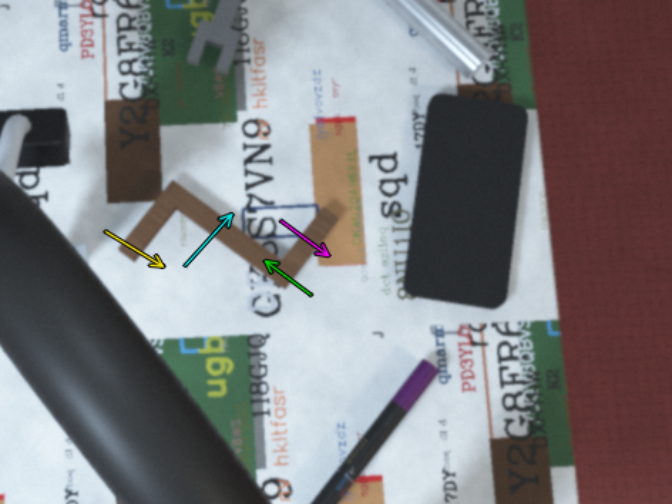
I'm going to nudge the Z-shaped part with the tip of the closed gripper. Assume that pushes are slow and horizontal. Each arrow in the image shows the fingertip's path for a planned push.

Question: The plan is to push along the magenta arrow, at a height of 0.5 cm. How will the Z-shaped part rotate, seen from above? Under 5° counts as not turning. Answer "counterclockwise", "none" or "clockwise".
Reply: clockwise

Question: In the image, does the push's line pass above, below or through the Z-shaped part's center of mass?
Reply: Above it
